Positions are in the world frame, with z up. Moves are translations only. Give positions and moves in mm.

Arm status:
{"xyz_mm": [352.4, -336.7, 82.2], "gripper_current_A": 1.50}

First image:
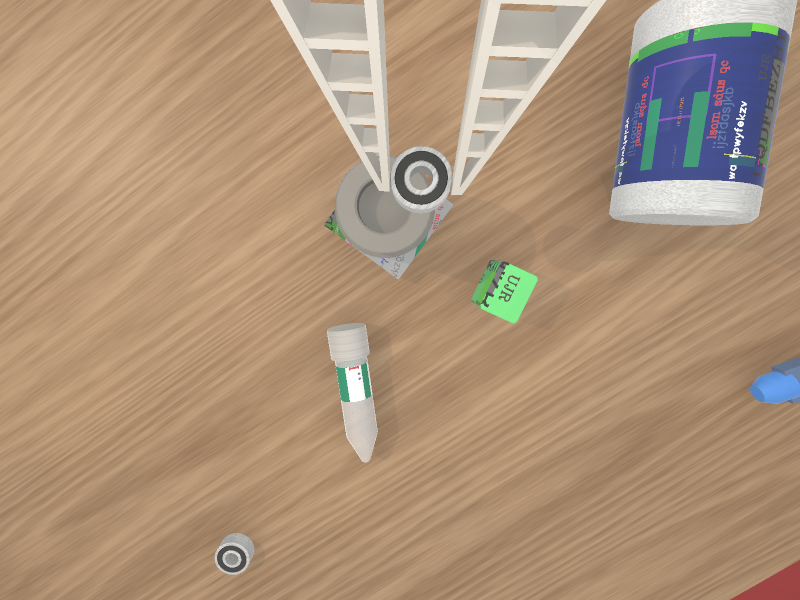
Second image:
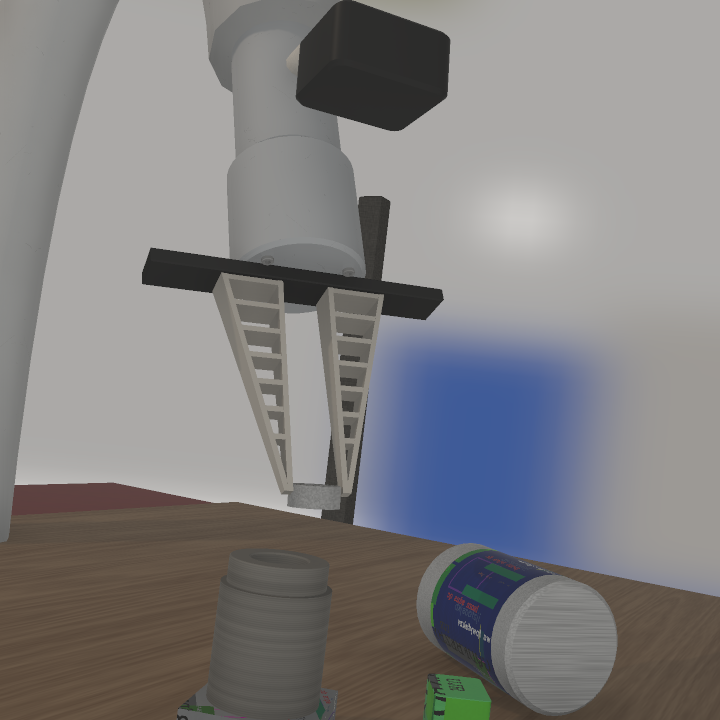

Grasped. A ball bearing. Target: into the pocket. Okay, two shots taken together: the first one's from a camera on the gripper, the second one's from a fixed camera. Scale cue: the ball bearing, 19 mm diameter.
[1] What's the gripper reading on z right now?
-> 82.2 mm

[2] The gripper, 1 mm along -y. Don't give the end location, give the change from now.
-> [0.0, -1.0, 0.0]
